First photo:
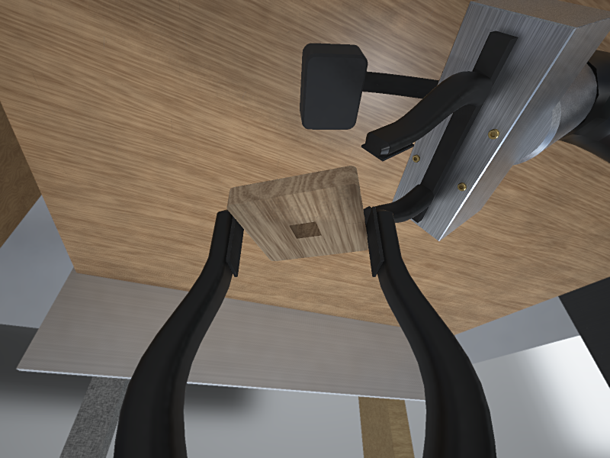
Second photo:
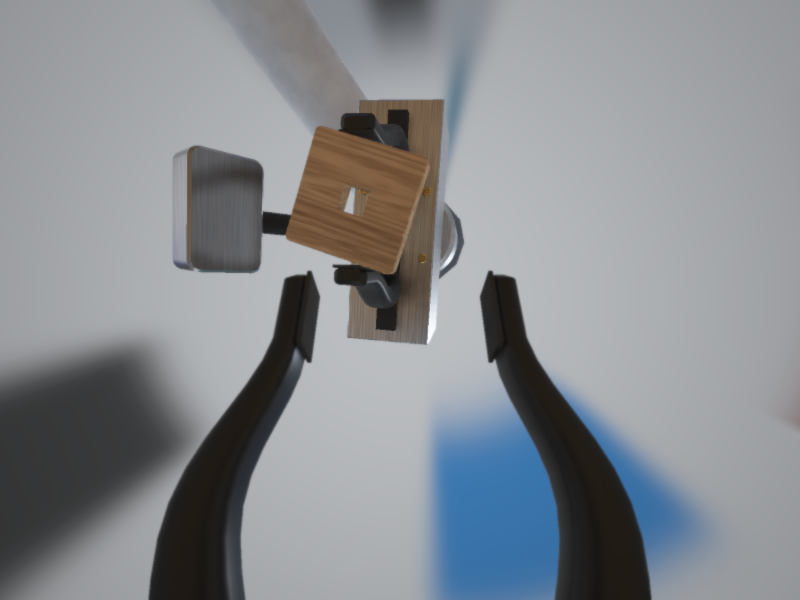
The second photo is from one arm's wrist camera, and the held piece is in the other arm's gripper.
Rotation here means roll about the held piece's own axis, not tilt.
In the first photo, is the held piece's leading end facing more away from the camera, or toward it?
away

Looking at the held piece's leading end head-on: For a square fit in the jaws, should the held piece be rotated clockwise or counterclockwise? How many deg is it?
counterclockwise, 15.0°

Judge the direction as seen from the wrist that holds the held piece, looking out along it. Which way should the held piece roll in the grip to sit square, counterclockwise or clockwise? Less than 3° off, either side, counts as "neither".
clockwise

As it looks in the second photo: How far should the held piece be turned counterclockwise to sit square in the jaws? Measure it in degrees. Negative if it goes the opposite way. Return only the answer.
15.0
